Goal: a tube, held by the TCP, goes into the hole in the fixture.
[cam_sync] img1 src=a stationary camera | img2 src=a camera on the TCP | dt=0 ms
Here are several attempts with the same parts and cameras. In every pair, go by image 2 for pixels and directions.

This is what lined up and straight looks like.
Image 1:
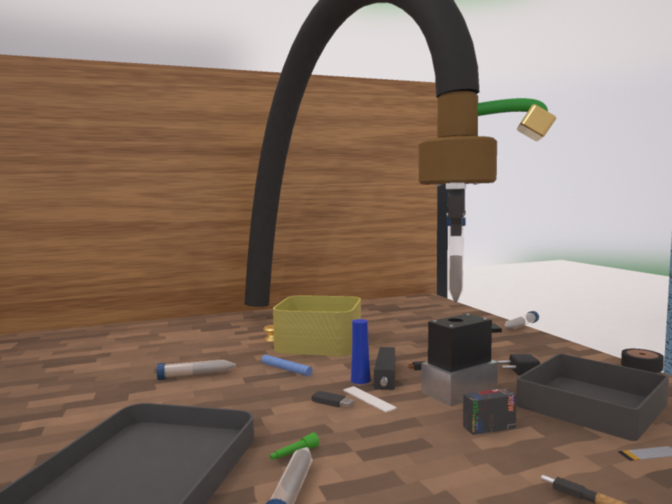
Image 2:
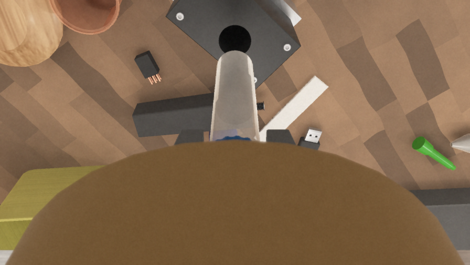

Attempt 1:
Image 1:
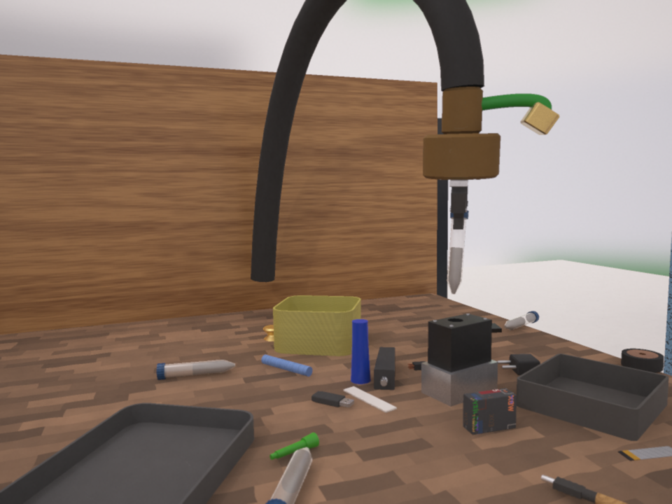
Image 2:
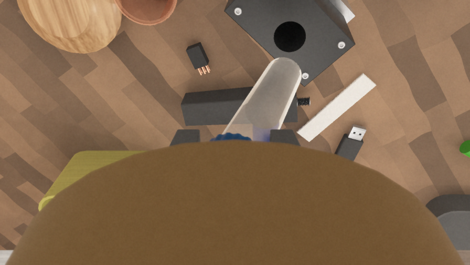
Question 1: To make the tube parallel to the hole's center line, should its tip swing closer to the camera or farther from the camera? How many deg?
Closer, 4.6°
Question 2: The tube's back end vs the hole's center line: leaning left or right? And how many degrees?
Left, 11.4°
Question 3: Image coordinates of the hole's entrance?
(289, 37)
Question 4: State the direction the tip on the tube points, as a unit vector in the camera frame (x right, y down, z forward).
[0.30, -0.49, 0.82]
